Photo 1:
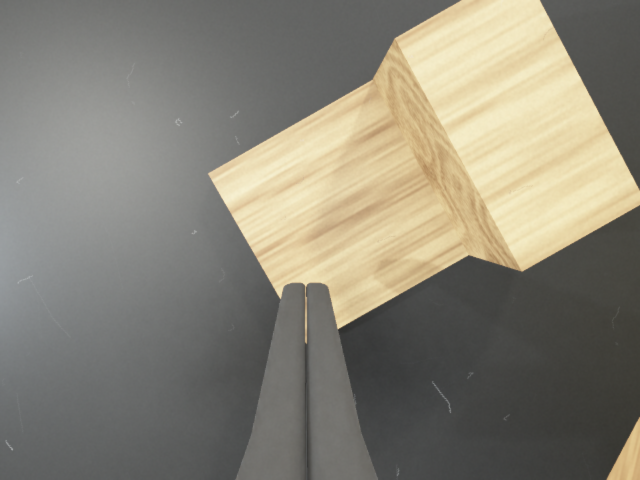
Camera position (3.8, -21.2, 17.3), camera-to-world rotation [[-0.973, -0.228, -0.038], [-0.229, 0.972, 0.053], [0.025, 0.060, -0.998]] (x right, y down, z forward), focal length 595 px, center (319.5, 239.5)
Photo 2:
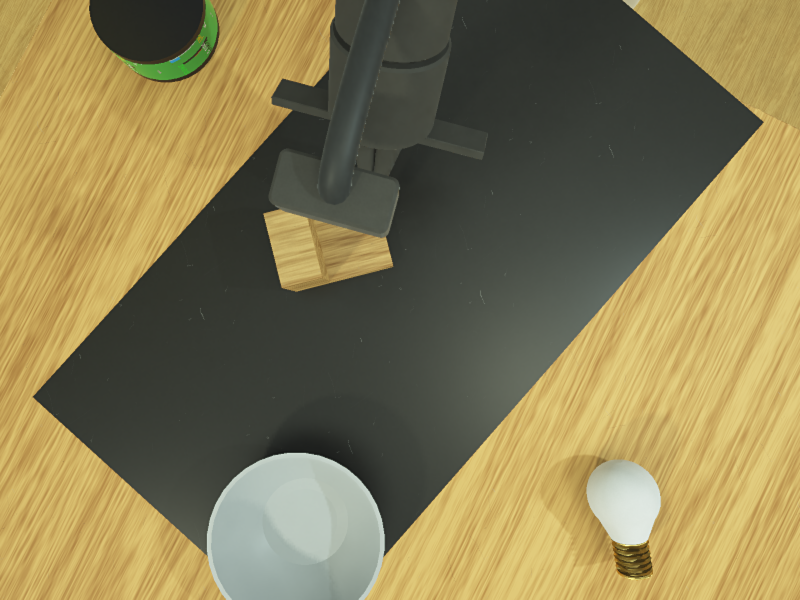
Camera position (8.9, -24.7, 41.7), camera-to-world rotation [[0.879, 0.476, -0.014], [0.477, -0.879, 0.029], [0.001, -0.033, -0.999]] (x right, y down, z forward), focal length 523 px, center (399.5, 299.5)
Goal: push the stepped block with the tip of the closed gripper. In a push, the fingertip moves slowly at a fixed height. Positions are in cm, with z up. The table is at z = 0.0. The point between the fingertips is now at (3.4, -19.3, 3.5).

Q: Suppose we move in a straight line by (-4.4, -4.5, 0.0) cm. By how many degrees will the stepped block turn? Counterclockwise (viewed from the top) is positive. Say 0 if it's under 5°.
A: 33

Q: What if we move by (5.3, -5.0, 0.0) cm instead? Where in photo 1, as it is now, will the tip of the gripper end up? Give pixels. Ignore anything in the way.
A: (125, 24)

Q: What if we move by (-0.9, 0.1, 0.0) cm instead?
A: (344, 302)
